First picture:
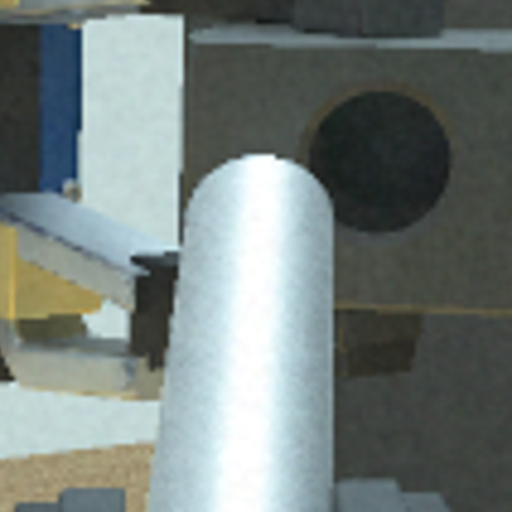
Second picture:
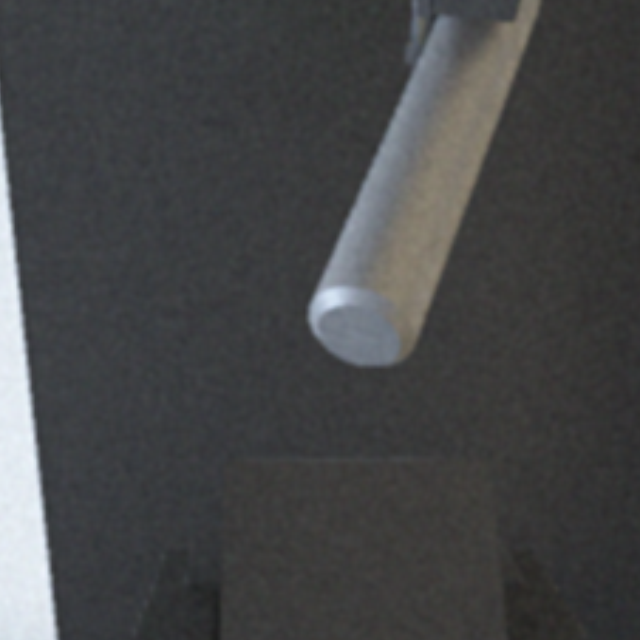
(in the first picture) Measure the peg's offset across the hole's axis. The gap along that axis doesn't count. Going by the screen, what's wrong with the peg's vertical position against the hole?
It's low
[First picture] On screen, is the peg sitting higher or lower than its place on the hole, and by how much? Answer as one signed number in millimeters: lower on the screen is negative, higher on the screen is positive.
-3.8 mm
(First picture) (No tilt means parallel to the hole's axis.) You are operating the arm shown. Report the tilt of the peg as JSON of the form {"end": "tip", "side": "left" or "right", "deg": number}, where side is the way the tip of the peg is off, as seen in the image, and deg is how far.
{"end": "tip", "side": "left", "deg": 4}
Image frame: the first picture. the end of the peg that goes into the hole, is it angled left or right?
left
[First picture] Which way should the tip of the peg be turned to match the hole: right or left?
Right
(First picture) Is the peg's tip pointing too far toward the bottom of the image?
No
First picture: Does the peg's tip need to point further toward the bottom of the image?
Yes
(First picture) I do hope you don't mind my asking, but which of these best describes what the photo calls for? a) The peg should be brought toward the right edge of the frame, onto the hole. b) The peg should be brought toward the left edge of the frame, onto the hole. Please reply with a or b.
a
